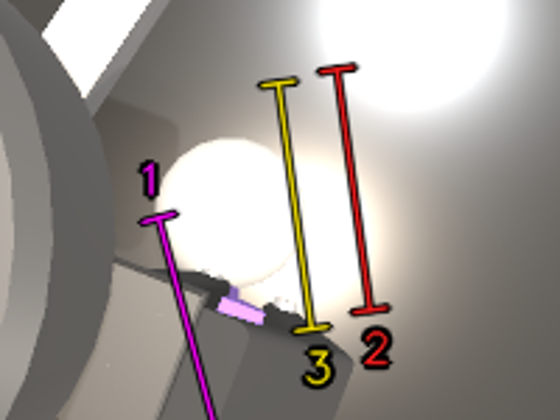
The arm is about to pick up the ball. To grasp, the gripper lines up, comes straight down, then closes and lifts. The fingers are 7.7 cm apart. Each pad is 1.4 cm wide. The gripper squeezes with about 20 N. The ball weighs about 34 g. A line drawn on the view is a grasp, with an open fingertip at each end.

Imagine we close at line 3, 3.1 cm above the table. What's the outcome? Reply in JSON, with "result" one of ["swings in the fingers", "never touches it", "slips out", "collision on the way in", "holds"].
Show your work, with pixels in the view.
Open fingertips: (278, 83) and (311, 328)
Way in: clear.
The fingers overlap it by 1.3 cm from their tips.
They meet a corner or a slope.
That's too steep for friction to hold.
Answer: {"result": "slips out"}
